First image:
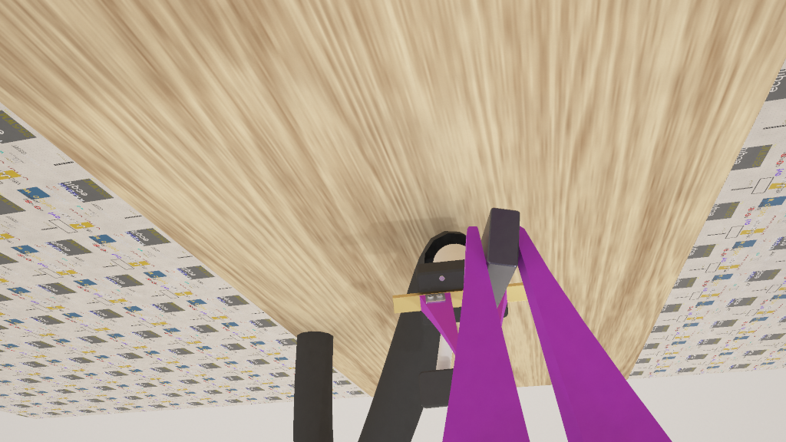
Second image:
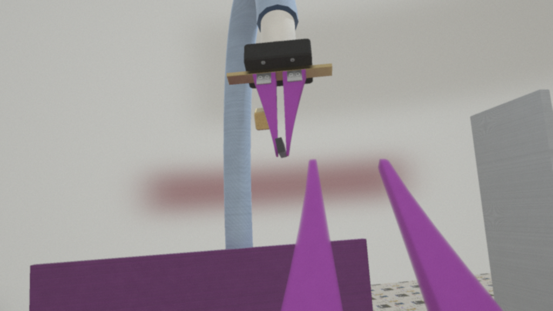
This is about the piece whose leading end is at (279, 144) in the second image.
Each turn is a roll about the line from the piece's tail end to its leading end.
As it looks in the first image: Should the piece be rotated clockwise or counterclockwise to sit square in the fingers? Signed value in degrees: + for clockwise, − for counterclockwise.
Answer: -9.0
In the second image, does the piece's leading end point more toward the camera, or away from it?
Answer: toward
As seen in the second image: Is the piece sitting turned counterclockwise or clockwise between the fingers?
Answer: counterclockwise
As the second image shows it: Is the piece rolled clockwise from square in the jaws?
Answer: no
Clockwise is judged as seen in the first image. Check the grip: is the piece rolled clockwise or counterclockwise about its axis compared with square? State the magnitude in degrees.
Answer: 9.0 degrees clockwise
